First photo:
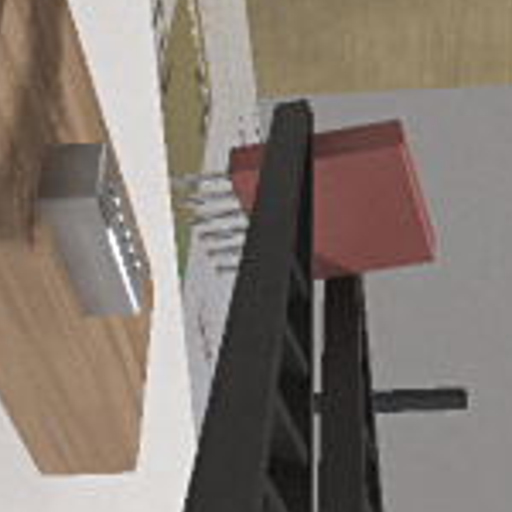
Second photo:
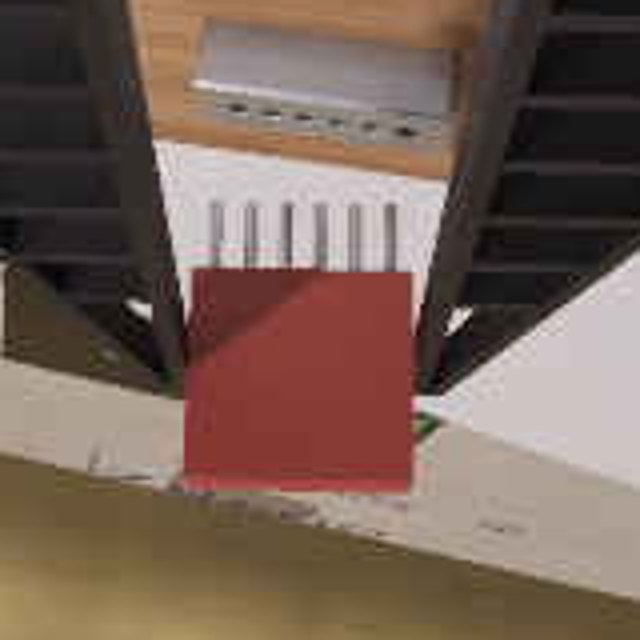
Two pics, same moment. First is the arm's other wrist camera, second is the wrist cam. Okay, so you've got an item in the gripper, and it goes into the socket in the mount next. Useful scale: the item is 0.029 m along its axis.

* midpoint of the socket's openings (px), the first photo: (124, 232)
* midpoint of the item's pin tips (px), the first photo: (196, 228)
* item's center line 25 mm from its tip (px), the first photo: (386, 198)
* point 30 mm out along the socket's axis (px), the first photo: (356, 221)
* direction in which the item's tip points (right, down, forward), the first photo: [-0.97, 0.16, 0.17]
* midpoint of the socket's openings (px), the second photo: (321, 121)
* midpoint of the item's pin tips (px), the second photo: (303, 204)
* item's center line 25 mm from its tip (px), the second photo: (298, 444)
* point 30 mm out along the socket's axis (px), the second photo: (263, 398)
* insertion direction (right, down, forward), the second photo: [0.20, -0.95, 0.25]
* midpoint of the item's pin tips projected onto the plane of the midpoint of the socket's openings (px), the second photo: (321, 121)
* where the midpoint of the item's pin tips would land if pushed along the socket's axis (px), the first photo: (124, 232)

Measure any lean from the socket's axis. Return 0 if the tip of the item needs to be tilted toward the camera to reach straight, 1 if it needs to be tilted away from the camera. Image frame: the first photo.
0

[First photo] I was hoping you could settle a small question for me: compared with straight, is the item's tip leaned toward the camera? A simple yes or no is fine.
No

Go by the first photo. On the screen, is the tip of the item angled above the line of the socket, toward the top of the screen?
No

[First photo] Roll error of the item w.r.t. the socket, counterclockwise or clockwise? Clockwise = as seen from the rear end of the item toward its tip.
clockwise
